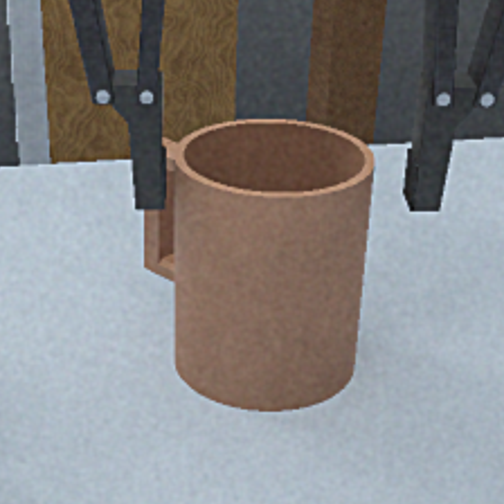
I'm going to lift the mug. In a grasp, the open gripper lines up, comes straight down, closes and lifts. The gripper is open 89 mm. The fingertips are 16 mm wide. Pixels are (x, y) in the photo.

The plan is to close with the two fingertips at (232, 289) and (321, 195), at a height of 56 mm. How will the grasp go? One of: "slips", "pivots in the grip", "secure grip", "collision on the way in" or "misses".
secure grip
